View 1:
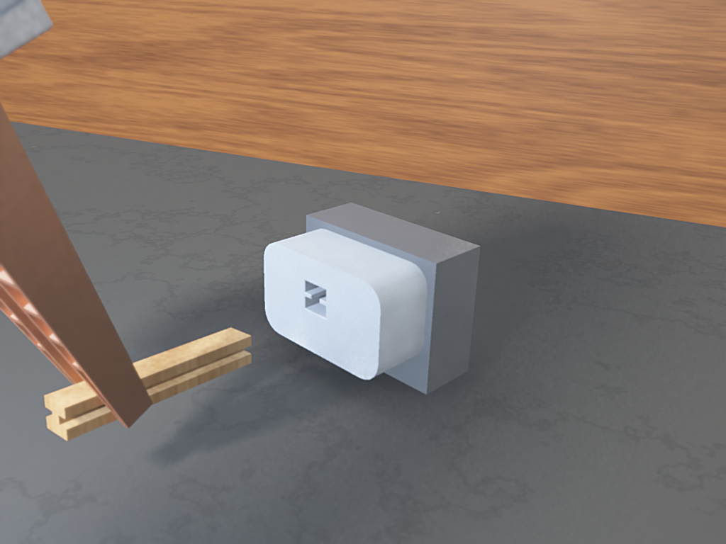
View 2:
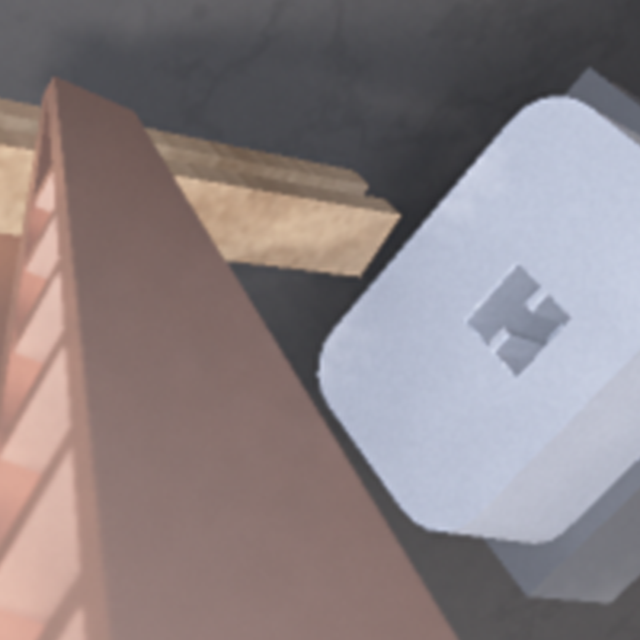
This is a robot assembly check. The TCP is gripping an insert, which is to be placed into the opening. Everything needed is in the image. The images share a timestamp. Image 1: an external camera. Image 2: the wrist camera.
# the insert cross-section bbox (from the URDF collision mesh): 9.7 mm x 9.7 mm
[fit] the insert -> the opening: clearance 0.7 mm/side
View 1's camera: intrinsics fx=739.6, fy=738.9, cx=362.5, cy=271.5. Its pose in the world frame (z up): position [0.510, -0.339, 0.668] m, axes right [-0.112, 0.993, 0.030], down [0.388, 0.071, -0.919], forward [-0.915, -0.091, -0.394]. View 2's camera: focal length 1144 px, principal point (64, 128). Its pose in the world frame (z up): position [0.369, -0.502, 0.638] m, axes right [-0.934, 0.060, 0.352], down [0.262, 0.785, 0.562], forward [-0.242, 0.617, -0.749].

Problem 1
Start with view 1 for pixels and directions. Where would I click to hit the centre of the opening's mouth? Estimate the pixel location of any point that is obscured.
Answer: (314, 299)
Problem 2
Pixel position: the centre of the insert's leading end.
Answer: (241, 345)
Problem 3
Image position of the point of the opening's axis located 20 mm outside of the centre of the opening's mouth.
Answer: (270, 316)
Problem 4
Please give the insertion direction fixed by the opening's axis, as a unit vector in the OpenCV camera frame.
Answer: [0.70, -0.26, 0.66]
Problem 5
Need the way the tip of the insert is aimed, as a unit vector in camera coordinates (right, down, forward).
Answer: [0.62, -0.22, 0.75]
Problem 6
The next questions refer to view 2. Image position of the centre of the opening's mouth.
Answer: (515, 319)
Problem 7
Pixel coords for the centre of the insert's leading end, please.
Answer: (356, 222)
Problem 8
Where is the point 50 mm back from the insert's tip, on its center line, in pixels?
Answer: (41, 171)
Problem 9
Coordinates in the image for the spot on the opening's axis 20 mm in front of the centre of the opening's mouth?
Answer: (431, 290)
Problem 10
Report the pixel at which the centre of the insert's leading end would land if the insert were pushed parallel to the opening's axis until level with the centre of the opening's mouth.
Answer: (490, 272)
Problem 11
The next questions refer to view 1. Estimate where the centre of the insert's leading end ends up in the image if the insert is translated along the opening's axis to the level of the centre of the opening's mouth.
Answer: (311, 316)
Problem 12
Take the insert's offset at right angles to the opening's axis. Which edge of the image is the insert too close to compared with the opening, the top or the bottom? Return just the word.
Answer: bottom
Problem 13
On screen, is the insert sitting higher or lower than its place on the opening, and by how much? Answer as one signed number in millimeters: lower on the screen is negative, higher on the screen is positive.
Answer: -5 mm
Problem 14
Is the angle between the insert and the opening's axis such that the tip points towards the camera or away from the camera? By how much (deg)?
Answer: Away, 7°
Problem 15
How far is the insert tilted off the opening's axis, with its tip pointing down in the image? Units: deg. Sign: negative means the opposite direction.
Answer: 0
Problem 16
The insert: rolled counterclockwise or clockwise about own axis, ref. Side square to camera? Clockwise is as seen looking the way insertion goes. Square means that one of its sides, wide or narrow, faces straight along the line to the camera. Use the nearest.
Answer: Clockwise
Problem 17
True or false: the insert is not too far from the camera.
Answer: False
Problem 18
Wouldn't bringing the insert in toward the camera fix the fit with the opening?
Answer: Yes
